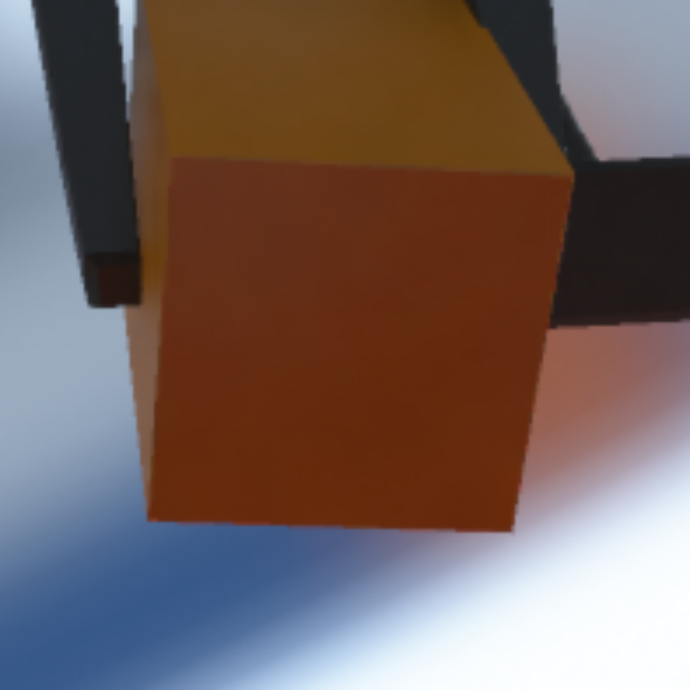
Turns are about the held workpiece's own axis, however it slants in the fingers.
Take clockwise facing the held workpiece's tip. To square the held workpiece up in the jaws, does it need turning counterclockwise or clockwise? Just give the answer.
counterclockwise
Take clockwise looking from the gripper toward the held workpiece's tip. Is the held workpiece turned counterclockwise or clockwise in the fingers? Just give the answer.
counterclockwise
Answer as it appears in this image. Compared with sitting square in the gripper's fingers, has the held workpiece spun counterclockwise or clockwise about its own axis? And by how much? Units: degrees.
7° clockwise
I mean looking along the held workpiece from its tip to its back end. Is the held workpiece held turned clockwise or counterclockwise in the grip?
clockwise
